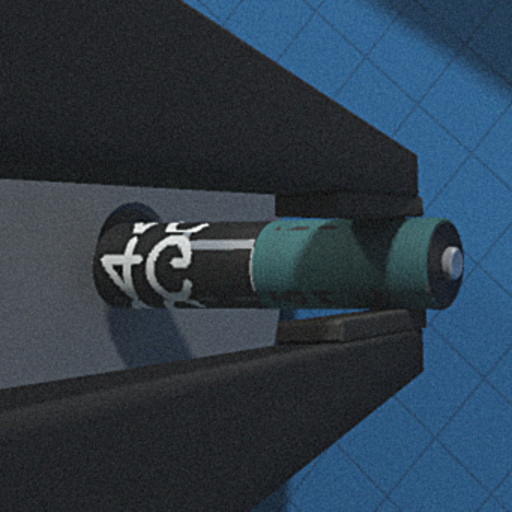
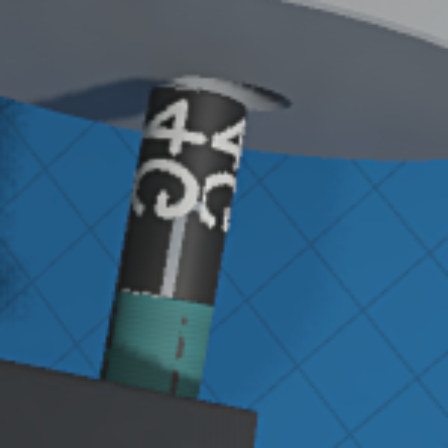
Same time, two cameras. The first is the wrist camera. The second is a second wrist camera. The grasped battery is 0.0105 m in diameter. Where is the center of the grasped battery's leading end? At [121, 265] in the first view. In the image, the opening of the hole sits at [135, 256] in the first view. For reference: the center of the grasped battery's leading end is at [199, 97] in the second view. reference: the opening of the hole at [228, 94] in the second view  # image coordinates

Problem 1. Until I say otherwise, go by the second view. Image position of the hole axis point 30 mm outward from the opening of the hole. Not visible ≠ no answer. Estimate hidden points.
[193, 361]
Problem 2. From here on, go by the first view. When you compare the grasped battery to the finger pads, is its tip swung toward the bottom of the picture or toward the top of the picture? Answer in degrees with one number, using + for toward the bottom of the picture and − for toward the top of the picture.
-2.2
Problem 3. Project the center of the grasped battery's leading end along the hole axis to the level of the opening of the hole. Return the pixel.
[110, 266]
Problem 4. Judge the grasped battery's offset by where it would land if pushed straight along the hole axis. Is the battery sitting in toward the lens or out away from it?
in
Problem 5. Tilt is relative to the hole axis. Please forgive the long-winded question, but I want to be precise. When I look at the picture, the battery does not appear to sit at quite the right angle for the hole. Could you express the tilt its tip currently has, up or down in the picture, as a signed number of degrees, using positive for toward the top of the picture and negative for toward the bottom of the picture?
+2.2°
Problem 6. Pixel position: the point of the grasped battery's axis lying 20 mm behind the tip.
[262, 264]
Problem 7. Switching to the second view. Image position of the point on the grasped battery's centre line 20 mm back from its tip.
[168, 280]
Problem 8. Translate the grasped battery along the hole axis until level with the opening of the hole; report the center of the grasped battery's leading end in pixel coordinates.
[201, 83]
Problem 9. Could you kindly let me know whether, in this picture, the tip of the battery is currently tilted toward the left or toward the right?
The tip is tilted toward the right.
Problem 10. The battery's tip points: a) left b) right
b
